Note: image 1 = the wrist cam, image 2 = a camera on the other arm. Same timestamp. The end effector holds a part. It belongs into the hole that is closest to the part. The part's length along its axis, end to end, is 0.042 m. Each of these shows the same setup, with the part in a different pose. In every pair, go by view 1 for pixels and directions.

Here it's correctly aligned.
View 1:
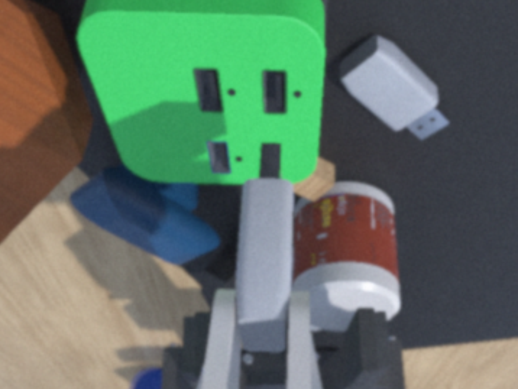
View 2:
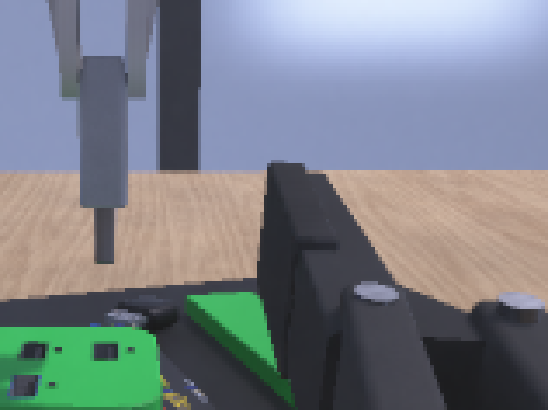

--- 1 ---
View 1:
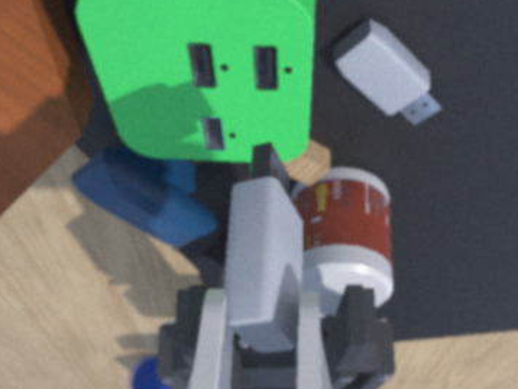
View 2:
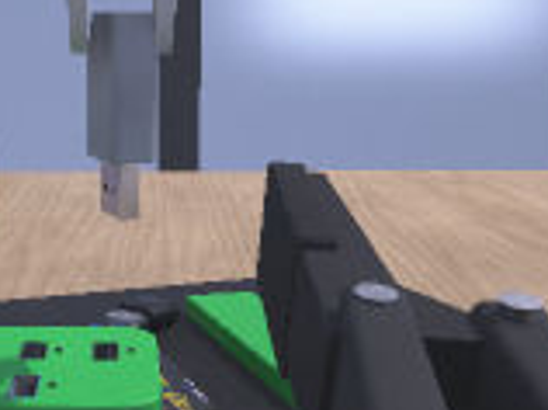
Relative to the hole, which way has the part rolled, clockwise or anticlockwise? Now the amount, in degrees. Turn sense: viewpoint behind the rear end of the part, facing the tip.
anticlockwise, 20 degrees

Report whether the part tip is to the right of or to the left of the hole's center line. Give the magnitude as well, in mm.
right, 3.0 mm

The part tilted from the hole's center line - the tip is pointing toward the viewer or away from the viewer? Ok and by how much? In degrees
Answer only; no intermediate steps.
0 degrees

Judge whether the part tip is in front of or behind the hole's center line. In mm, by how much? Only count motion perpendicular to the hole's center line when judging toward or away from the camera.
in front, 1.2 mm

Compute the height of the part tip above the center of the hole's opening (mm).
29.7 mm

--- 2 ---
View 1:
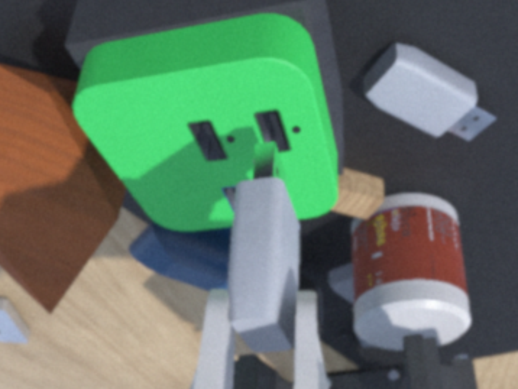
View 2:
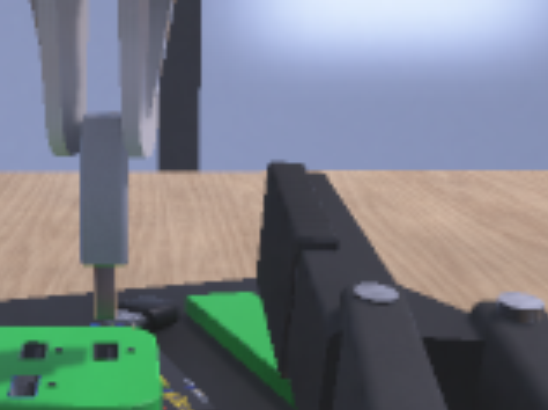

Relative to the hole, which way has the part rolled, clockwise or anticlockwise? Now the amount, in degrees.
0 degrees

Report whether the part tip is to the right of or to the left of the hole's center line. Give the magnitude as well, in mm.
left, 0.1 mm

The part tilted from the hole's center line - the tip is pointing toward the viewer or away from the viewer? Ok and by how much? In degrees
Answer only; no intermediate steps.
0 degrees

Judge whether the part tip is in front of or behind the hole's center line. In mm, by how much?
in front, 0.3 mm

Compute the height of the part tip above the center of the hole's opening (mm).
8.6 mm
